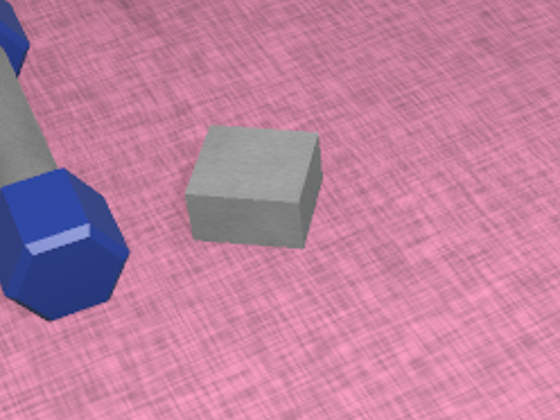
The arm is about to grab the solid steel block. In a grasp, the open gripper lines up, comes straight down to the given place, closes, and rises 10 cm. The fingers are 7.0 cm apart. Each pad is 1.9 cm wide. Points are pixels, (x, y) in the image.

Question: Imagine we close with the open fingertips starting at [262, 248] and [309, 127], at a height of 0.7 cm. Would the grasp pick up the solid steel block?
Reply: Yes
